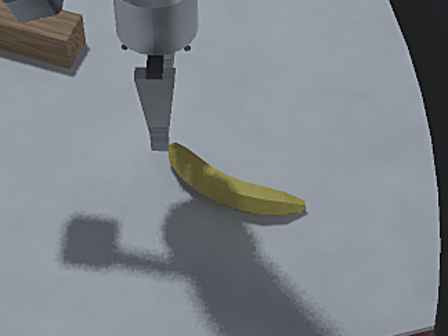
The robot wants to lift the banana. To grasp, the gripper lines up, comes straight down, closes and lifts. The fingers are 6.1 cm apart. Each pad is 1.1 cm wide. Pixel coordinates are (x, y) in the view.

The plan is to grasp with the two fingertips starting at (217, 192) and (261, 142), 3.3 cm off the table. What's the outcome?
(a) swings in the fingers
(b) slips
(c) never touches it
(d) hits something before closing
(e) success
c
